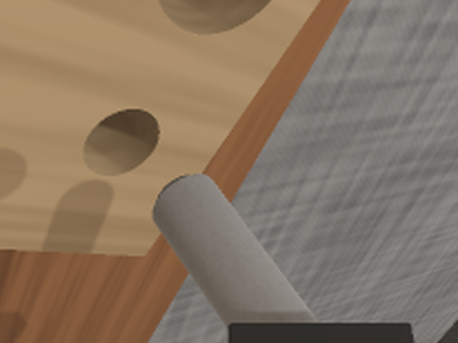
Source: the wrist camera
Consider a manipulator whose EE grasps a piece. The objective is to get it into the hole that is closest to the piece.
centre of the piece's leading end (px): [177, 193]
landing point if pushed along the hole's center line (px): [125, 112]
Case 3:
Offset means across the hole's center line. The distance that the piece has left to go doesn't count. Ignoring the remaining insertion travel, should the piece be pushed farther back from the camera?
Yes.
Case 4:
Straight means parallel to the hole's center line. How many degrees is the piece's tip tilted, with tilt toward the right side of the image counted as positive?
-2.5°
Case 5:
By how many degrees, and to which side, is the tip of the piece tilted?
2.5° to the left
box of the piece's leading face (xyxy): [156, 175, 198, 211]
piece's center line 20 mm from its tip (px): [250, 295]
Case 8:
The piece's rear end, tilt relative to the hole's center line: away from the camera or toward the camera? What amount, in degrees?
away, 2.3°
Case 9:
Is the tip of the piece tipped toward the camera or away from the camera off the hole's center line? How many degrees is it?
toward, 2.3°
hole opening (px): [122, 143]
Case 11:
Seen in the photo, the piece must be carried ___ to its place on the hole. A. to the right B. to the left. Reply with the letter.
B
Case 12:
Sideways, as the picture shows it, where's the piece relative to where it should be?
Too far right
